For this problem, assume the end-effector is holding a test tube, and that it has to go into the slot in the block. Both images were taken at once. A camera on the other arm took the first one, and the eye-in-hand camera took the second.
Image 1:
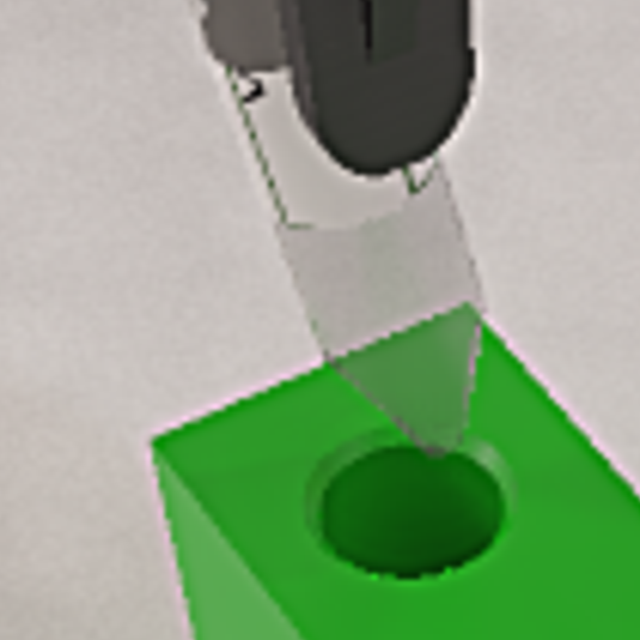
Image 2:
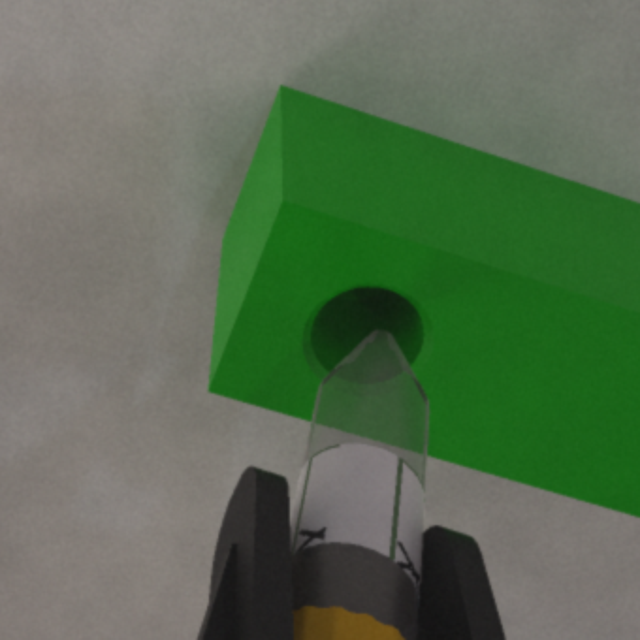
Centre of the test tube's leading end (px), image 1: (442, 440)
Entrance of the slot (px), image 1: (410, 499)
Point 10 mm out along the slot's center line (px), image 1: (398, 391)
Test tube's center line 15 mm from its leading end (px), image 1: (382, 266)
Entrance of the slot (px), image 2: (368, 341)
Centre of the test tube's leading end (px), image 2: (381, 340)
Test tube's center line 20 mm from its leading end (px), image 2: (363, 472)
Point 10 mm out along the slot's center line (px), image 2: (376, 393)
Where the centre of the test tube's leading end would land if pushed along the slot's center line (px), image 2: (377, 320)
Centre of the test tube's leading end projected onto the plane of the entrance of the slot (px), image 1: (447, 484)
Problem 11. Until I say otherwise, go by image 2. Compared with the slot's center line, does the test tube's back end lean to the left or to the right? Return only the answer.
Left
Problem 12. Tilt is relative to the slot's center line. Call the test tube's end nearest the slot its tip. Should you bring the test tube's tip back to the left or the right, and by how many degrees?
The left, 11.1°
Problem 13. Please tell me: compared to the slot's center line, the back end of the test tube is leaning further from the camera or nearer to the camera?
Further
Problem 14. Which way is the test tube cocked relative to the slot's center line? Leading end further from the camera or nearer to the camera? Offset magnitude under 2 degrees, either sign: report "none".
Nearer
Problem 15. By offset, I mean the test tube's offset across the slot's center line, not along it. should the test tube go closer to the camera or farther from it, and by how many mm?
farther from the camera, 2.6 mm
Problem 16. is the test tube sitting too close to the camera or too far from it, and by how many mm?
too close to the camera, 2.6 mm
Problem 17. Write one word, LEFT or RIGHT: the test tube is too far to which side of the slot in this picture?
RIGHT
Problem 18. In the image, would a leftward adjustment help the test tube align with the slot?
Yes
